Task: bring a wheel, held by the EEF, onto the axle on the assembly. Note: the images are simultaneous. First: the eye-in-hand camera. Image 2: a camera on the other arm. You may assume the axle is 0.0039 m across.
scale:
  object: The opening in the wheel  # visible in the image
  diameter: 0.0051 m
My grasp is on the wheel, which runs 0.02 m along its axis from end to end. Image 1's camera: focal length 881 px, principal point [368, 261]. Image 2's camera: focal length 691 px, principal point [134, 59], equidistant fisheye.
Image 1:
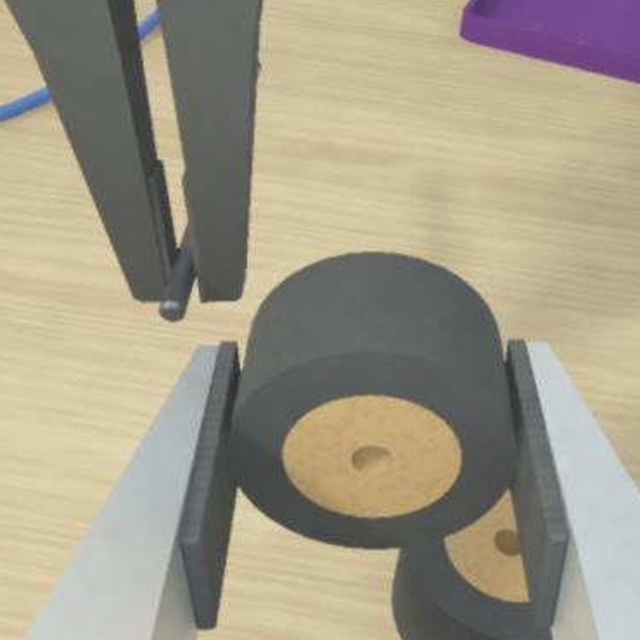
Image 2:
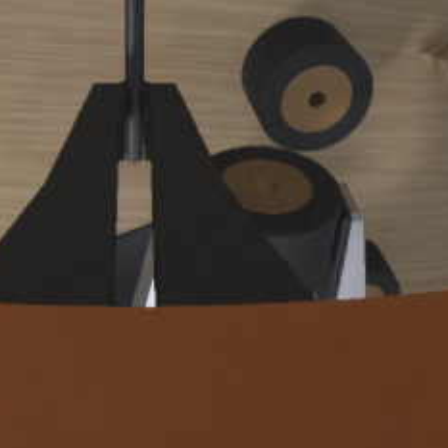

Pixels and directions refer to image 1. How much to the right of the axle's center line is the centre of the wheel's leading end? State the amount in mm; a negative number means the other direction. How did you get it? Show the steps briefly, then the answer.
Leading end at [374, 350], axle at [171, 314]
Gap along the axis ≈ 7.5 mm
Pushed straight on, it lands at [374, 317]
Its miss has a component of 201.6 px right
Scale that way ≈ 6.92 px/mm
Offset = 201.6 / 6.92 = 29.1 mm
Answer: +29.1
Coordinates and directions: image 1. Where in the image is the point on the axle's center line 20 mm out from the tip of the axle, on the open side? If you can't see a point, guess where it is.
[141, 413]
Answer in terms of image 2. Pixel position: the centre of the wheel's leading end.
[266, 184]
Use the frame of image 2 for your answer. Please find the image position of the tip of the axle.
[134, 159]
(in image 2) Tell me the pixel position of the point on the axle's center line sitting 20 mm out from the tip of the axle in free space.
[134, 232]
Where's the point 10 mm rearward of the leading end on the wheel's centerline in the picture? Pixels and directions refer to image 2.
[261, 220]
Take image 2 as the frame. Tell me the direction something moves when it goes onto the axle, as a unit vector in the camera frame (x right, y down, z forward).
[0.00, -0.91, -0.41]
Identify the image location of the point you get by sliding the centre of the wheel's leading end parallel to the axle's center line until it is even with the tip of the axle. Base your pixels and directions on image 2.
[269, 156]
